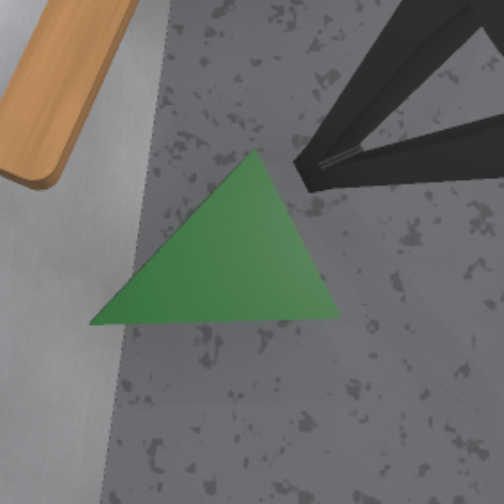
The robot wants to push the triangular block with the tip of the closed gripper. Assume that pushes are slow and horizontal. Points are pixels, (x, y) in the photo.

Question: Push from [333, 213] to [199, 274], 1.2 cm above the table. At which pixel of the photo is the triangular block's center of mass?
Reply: [219, 264]

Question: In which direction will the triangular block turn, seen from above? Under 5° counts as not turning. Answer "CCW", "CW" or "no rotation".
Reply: no rotation
